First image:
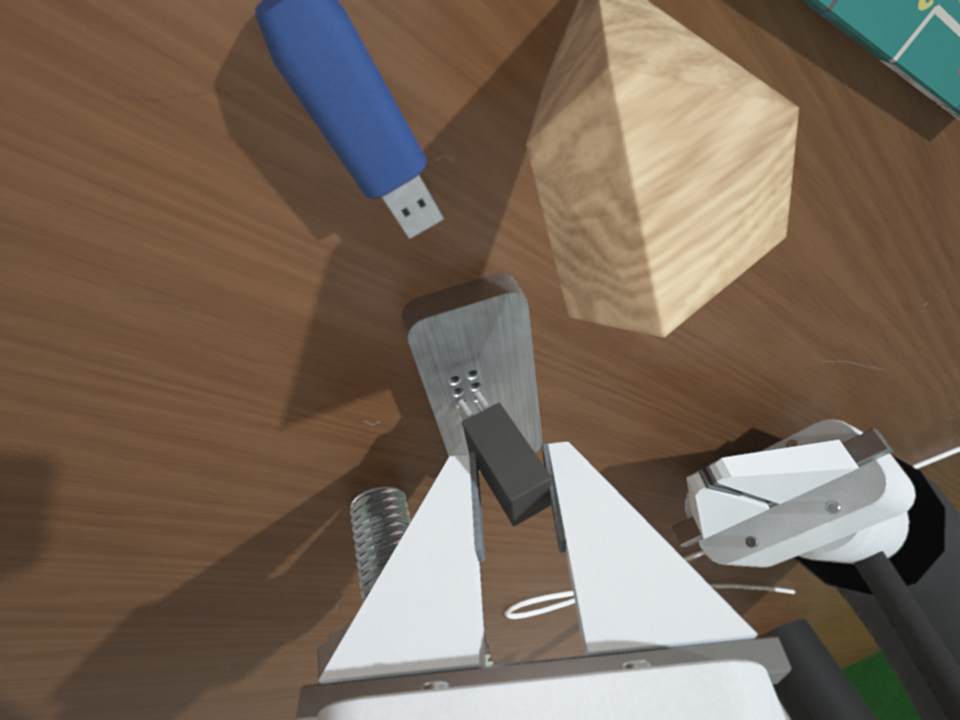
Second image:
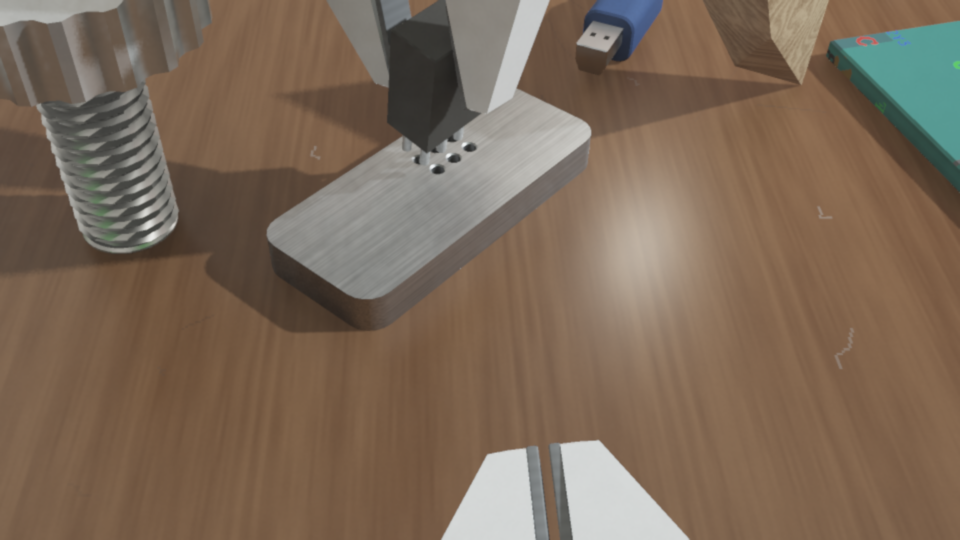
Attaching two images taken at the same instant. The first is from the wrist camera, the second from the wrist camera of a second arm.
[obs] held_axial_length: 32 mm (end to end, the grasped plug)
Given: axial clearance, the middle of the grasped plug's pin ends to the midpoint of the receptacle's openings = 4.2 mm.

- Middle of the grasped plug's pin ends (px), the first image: (470,408)
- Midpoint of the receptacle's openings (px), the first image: (466,389)
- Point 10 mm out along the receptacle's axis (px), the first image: (476,416)
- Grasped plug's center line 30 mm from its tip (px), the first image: (527,496)
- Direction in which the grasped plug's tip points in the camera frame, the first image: [-0.47, -0.66, 0.58]
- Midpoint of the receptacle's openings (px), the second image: (444,153)
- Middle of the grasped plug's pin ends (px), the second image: (432,142)
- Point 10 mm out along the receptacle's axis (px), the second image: (444,114)
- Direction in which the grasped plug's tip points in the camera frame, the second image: [-0.11, 0.56, 0.82]
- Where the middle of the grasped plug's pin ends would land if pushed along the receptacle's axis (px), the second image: (432,158)
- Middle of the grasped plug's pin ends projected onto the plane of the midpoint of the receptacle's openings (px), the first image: (466,397)
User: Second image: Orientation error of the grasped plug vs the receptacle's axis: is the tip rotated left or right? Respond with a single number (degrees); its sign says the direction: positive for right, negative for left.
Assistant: -5
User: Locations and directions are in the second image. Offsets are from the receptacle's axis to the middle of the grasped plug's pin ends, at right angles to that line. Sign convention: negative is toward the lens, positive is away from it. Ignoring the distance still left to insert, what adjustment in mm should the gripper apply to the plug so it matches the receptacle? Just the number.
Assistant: 1.9
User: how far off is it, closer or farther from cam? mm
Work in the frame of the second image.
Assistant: closer, 1.9 mm
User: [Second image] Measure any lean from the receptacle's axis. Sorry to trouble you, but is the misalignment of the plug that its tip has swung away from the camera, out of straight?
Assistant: Yes
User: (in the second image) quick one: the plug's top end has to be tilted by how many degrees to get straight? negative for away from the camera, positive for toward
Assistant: -11°
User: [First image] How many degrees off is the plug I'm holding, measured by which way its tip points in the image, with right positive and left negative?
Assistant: -11°
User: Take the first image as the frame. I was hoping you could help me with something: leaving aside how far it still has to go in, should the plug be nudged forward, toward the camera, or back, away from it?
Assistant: forward
